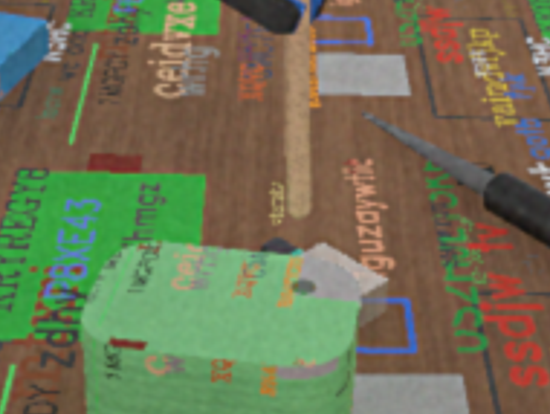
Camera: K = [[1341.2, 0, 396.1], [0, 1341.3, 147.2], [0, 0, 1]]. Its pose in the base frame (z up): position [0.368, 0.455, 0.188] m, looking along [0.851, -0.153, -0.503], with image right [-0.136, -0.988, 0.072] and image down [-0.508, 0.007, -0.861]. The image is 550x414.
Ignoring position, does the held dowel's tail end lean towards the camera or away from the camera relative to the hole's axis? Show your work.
If it were straight, the held dowel would be seen about 57° from end-on
It's seen about 62° from end-on
Its tail end leans 62 - 57 = 5° away from the camera, so its tip points towards the camera
Answer: Away
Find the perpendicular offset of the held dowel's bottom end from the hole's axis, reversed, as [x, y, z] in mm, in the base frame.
[-2.6, -1.2, 0.0]
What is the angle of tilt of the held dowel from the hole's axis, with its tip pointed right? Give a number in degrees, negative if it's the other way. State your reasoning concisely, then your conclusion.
Tip at [299, 216]
30 mm back along its center line: [297, 71]
If it were straight, that would be at [304, 78]
The difference has a component of 8.0 px left
At about 5.51 px/mm, that's 8.0 / 5.51 = 1.5 mm
Its tail end leans asin(1.5 / 30) = 3° that way, so its tip points right
Answer: +3
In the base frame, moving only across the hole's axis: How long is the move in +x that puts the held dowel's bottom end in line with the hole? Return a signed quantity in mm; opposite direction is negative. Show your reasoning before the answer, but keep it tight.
Move right ≈ 1.5 mm, along [-0.10, -0.99, 0.00]
Move away from the camera ≈ -2.5 mm, along [0.99, -0.10, 0.00]
x: 1.5 × -0.1 + -2.5 × 0.99 = -2.6 mm
Answer: -2.6
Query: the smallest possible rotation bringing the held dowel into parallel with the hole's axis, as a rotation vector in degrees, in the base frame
[2, -6, 0]
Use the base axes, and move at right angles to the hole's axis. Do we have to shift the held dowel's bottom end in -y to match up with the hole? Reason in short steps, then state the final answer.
Move right ≈ 1.5 mm, along [-0.10, -0.99, 0.00]
Move away from the camera ≈ -2.5 mm, along [0.99, -0.10, 0.00]
y: 1.5 × -0.99 + -2.5 × -0.1 = -1.2 mm
Answer: Yes
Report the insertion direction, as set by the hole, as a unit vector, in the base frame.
[0.00, 0.00, -1.00]
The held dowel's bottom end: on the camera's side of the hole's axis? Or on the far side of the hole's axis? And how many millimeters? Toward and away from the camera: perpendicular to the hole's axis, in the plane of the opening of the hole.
Far side, 2.5 mm
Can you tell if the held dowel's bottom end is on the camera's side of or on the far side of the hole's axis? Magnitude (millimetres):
Far side, 2.5 mm
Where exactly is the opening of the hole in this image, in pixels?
[303, 287]
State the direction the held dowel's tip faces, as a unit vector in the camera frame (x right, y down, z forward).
[-0.02, 0.91, 0.42]
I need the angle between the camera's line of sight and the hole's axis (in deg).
54°
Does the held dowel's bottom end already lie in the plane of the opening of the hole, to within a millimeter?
No
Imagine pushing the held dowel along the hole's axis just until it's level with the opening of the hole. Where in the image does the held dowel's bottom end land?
[296, 279]
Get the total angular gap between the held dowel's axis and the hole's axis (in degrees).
6°
